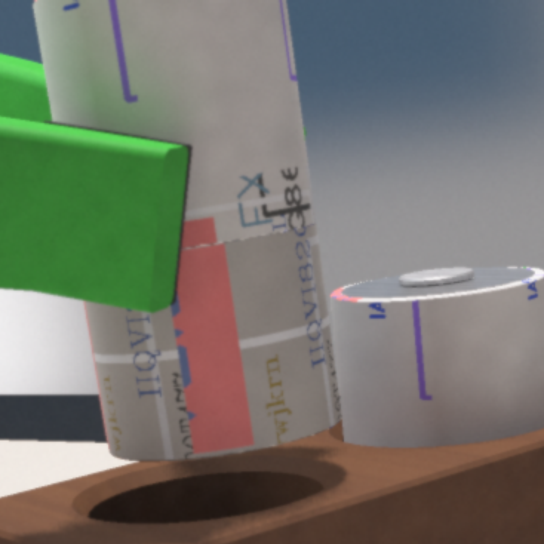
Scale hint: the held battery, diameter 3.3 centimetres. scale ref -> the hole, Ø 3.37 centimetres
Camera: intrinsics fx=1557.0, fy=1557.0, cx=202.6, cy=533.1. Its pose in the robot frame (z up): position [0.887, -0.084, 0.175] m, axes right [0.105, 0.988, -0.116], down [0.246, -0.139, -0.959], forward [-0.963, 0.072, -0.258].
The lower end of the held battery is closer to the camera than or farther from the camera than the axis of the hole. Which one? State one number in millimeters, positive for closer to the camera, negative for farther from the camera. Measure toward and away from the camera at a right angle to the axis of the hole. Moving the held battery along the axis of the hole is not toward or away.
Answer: -0.3
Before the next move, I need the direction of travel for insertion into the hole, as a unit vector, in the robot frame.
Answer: [0.00, 0.00, -1.00]
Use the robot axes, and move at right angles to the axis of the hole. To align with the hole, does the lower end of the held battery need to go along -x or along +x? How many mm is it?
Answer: 0.1 mm -x
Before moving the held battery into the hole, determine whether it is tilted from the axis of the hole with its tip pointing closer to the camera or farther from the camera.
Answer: Closer
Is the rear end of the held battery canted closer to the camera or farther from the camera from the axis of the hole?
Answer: Farther
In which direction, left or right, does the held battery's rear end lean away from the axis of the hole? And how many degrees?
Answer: 2° left
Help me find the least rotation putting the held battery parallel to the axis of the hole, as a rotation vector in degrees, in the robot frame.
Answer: [-2, 2, 0]
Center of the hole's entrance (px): x=203, y=487
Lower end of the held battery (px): x=225, y=435
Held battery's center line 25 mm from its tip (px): x=198, y=257
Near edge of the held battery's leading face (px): x=229, y=456
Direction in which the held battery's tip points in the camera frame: [0.15, 0.96, 0.22]
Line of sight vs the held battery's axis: 80°
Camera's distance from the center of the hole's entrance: 22.0 cm
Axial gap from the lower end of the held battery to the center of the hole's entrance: 6.9 mm
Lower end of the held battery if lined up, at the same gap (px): x=198, y=439
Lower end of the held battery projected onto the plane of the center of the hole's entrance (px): x=231, y=483
